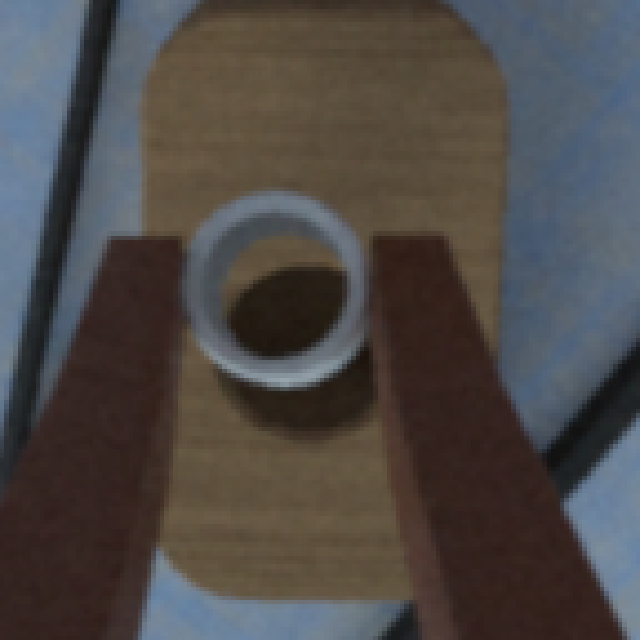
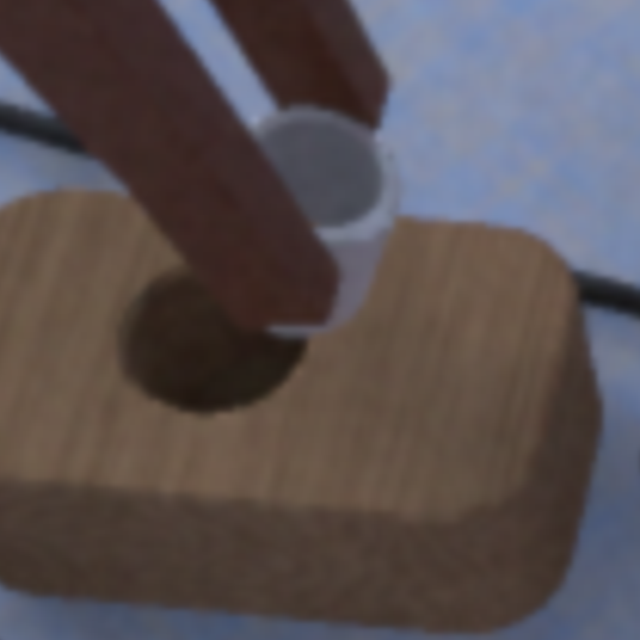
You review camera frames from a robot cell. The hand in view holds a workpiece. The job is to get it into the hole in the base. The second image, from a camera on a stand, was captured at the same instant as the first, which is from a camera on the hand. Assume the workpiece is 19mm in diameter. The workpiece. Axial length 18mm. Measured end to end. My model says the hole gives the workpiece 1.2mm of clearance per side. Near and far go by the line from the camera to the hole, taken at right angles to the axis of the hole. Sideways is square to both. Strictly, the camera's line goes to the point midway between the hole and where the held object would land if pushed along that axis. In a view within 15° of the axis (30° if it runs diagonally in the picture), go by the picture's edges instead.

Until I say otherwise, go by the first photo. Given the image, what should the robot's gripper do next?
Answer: Tilt the workpiece's rear end 4° to the right and 22° away from the viewer, pivoting on its leading end. Move the workpiece 2.8 mm to the right and 10.1 mm away from the viewer. Then push it straight in.
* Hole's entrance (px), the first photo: (309, 352)
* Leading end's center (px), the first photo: (287, 300)
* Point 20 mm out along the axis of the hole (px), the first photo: (309, 414)
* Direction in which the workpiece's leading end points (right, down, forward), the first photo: [0.07, 0.14, 0.99]
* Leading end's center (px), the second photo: (286, 266)
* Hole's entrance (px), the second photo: (216, 333)
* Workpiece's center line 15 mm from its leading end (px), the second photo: (312, 189)
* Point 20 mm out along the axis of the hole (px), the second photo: (176, 229)
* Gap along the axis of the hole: 11.3 mm
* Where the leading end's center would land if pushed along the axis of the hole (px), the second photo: (306, 323)
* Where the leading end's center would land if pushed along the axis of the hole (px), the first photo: (289, 270)
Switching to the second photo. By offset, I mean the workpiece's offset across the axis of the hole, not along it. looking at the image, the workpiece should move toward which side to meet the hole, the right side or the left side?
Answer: the left side
